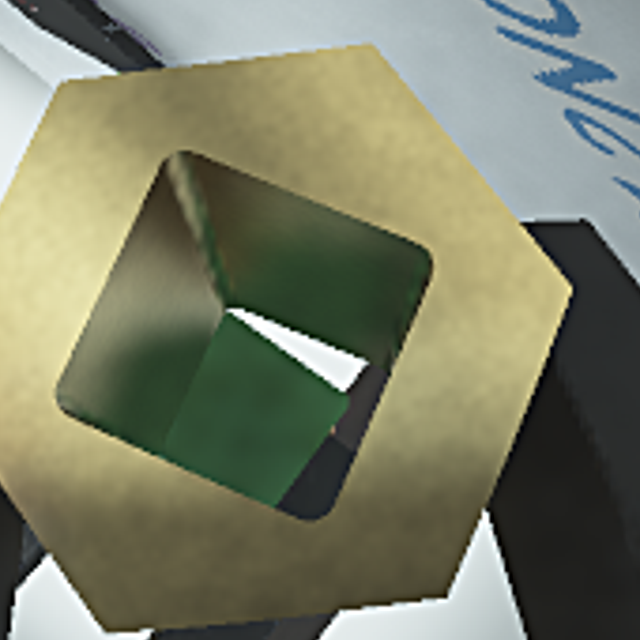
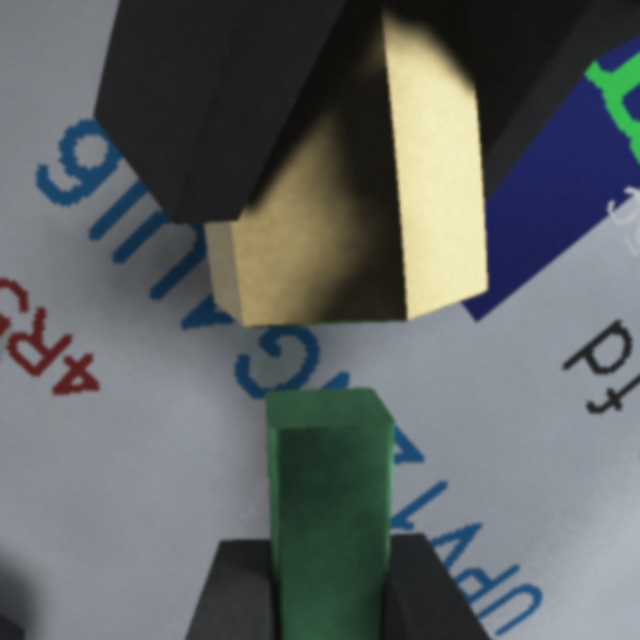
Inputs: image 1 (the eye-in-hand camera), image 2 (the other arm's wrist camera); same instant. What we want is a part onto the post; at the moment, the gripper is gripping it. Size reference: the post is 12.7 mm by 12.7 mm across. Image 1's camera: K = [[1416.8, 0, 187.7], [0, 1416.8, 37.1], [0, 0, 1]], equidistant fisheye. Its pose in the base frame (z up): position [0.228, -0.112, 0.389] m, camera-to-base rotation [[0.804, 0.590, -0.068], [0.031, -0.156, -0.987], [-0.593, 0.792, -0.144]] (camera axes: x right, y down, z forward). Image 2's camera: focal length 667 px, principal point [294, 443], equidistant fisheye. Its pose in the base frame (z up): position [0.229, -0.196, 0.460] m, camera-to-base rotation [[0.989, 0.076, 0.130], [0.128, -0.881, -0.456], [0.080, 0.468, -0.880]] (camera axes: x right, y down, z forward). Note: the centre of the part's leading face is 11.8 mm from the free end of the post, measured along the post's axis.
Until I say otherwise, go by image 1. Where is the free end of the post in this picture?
[242, 416]
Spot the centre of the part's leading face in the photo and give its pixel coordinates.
[274, 421]
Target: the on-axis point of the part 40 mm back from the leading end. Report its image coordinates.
[245, 333]
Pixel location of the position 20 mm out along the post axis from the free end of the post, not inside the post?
[250, 398]
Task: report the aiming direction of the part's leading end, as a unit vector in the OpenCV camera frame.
[0.09, 0.36, 0.93]
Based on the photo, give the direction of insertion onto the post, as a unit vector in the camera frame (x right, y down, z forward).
[0.01, 0.32, 0.95]
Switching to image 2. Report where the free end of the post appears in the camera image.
[326, 406]
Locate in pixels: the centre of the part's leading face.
[346, 297]
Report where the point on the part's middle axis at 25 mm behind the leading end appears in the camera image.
[323, 56]
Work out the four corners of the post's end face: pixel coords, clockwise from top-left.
[264, 391], [372, 387], [396, 423], [270, 429]
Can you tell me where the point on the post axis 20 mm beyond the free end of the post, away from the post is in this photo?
[324, 218]
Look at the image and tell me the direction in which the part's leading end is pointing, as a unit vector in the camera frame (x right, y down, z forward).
[0.10, 0.92, 0.39]
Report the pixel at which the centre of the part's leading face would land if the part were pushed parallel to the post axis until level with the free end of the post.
[345, 404]
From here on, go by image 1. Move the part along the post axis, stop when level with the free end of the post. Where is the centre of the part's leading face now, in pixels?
[267, 430]
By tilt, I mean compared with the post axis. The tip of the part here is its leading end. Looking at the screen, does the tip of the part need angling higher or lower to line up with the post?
Higher
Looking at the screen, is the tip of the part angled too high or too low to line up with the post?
Too low
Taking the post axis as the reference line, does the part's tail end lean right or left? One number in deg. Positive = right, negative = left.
-4.4
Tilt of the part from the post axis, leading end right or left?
right
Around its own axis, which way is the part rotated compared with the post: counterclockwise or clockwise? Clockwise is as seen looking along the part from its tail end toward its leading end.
counterclockwise
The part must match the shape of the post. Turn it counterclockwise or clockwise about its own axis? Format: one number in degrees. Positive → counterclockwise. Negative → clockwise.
-12.1
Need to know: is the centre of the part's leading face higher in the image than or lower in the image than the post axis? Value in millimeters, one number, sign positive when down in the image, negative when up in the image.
1.1
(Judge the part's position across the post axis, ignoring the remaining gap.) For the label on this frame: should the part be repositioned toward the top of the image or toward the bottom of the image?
Top
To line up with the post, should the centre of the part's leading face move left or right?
left
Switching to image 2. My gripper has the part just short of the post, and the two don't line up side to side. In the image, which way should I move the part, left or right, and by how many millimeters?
Left, 2.1 mm
